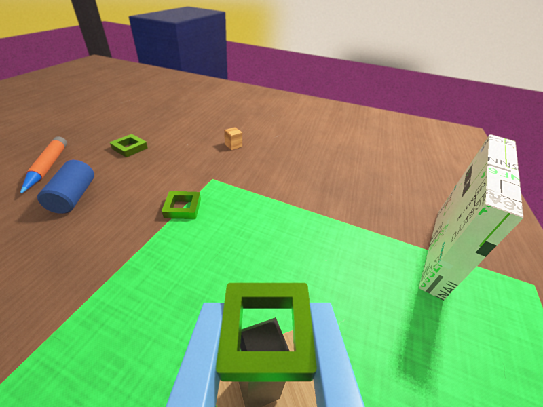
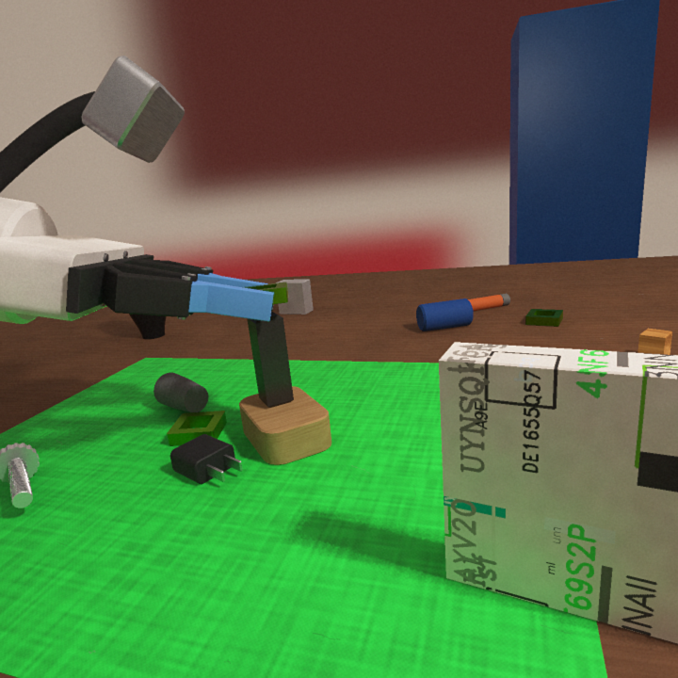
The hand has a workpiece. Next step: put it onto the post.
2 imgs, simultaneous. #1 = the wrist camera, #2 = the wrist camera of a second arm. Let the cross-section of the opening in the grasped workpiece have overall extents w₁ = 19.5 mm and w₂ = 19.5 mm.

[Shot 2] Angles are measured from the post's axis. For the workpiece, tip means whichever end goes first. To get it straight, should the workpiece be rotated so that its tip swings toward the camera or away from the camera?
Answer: Away from the camera
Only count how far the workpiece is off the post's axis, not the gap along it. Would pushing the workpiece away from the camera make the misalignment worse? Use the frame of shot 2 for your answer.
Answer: No
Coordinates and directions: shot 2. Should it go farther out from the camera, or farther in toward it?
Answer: Farther out from the camera, 1 mm.
